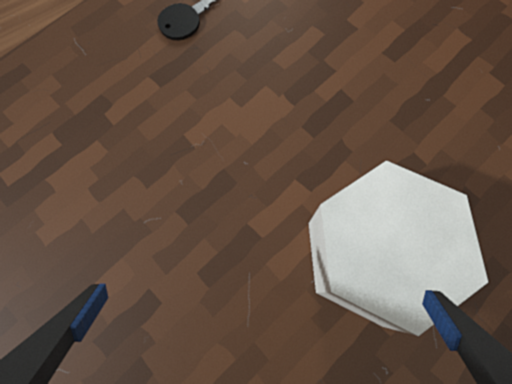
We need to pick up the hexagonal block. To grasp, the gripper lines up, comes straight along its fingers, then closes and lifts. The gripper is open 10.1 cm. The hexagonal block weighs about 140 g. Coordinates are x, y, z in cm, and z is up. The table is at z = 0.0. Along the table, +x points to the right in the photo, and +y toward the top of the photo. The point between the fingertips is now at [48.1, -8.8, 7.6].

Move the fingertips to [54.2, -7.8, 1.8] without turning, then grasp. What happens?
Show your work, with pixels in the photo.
Open fingertips: [285, 270] and [493, 274]
Their height above the table: 1.8 cm
Way in: clear.
The fingers overlap it by 3.4 cm from their tips.
Width at the pads: 6.5 cm
Once gripped, the pads press on it head-on.
Weight: about 140 g
Center of mass: [384, 248]
The pads can hold that.
Answer: It's held firmly, and lifts cleanly.
